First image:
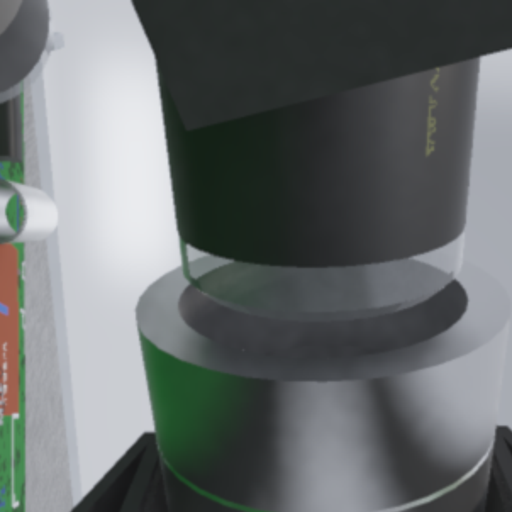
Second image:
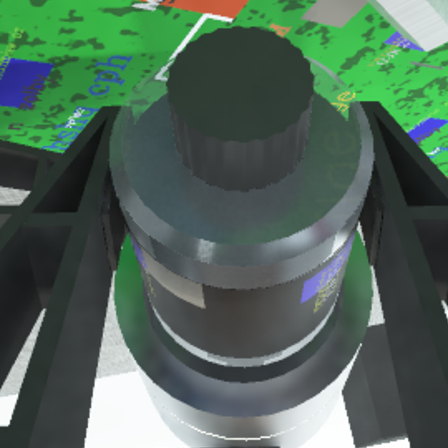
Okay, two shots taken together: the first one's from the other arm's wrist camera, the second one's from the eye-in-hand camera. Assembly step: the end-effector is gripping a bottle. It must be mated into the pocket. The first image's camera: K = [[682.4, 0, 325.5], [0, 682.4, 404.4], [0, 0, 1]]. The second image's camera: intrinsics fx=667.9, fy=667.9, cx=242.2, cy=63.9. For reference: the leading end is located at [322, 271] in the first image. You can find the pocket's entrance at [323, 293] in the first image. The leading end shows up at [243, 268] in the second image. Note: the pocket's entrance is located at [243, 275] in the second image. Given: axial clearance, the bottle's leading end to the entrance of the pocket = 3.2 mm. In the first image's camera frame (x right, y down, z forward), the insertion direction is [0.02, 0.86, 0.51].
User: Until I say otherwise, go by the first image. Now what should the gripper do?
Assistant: It's lined up and straight, so push it straight in.
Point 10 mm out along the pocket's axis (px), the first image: [321, 223]
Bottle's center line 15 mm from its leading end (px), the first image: [319, 159]
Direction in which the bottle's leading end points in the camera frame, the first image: [0.02, 0.86, 0.51]
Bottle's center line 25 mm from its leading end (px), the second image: [242, 209]
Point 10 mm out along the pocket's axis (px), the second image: [242, 254]
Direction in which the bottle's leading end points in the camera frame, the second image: [0.01, 0.63, 0.77]
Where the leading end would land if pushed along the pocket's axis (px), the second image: [243, 274]
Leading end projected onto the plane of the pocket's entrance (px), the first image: [322, 293]
